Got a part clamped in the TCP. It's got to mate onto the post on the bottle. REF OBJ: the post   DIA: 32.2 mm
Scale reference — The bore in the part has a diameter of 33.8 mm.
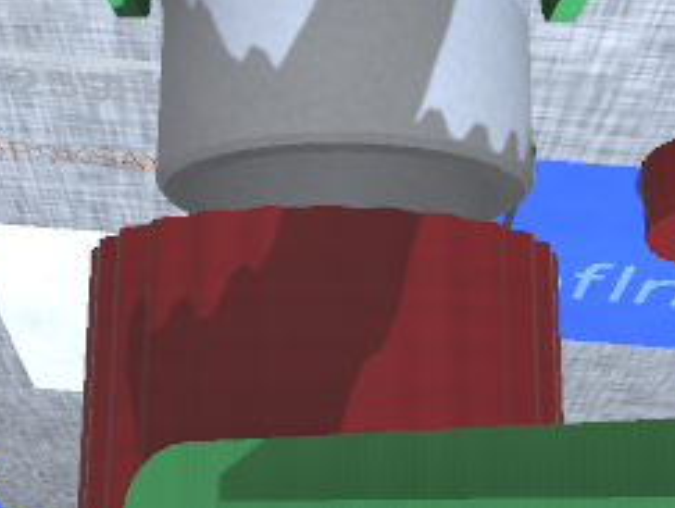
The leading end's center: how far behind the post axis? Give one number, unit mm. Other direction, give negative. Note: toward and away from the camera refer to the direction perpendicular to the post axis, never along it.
-0.6

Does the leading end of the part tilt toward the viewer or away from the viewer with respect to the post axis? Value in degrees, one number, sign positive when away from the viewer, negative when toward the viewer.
0

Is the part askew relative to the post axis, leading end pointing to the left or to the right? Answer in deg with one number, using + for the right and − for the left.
0

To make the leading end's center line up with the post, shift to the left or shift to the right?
Right

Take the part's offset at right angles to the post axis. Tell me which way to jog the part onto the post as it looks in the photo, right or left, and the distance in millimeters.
Right, 1.6 millimeters

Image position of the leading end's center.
(324, 263)

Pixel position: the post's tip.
(344, 197)

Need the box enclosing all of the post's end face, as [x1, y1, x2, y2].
[163, 143, 525, 238]

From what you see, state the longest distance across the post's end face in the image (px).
362 px

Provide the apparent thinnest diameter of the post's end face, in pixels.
95 px

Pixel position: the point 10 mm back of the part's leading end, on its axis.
(323, 381)

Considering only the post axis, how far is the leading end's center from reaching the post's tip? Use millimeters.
6.0 mm

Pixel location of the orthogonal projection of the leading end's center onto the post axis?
(343, 265)

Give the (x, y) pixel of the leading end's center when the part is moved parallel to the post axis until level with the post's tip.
(325, 195)
